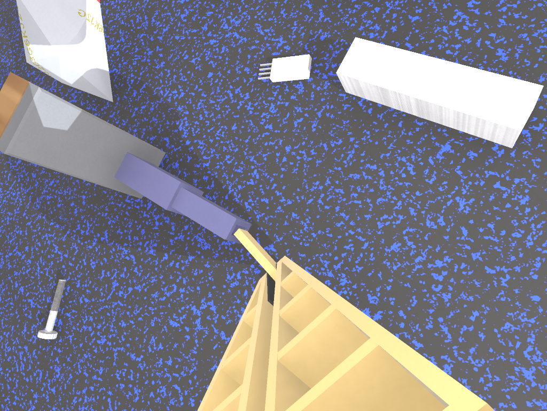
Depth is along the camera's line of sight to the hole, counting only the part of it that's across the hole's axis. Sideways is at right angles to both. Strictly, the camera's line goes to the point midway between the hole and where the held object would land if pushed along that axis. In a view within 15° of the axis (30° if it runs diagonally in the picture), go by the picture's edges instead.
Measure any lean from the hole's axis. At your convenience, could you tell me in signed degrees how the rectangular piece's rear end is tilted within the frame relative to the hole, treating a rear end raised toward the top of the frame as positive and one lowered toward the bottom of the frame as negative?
-16°
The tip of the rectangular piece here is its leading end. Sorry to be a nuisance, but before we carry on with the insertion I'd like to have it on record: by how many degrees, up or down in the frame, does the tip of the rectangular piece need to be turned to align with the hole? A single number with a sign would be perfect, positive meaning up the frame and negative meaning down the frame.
-16°
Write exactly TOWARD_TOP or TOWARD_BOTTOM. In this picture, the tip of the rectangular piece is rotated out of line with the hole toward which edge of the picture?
TOWARD_TOP
